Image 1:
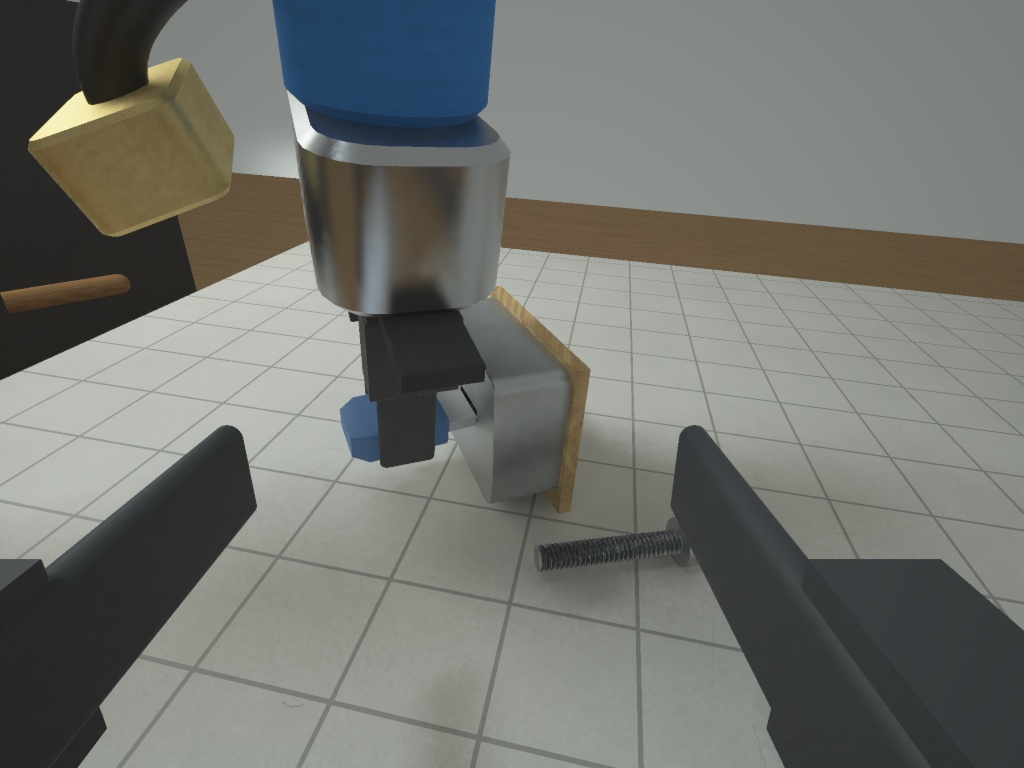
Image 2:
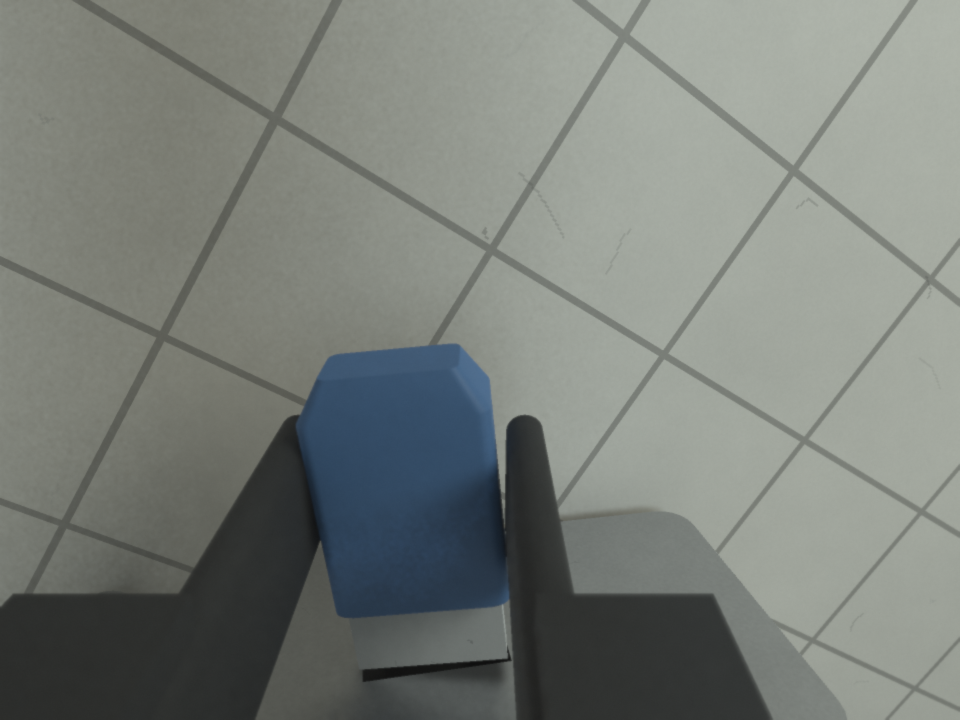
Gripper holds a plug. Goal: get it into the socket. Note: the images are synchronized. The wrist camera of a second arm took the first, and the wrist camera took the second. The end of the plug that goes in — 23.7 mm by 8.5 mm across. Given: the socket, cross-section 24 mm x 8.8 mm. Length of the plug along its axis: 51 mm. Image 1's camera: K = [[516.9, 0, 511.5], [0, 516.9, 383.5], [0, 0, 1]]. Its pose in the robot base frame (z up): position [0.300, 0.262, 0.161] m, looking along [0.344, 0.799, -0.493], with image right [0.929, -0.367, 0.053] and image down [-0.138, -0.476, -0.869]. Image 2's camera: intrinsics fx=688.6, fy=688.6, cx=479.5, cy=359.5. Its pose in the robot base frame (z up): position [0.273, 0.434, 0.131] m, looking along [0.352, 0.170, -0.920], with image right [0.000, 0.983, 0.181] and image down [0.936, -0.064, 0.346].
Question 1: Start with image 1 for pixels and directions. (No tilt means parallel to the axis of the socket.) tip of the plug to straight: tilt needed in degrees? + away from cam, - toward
-4°
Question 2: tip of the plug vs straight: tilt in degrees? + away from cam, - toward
+4°
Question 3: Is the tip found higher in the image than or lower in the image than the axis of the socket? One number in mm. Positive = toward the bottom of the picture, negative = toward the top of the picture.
0
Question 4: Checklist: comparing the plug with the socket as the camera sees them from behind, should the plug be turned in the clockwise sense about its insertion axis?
No
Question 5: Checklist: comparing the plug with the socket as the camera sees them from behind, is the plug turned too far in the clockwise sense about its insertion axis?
Yes
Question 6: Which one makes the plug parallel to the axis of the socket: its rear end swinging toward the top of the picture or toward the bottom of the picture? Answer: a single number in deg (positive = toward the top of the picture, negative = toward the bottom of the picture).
3
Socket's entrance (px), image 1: (468, 405)
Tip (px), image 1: (465, 405)
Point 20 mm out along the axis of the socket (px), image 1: (422, 412)
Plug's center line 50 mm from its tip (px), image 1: (347, 432)
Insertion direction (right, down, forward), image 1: [0.93, -0.14, 0.34]
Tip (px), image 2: (434, 645)
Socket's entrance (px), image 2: (435, 651)
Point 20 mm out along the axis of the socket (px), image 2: (432, 550)
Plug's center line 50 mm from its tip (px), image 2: (391, 364)
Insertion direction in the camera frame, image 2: [0.00, 0.94, 0.35]
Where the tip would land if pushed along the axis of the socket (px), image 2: (435, 651)
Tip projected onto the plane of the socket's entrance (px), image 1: (468, 405)
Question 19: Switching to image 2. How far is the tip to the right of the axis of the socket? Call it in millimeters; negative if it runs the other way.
0
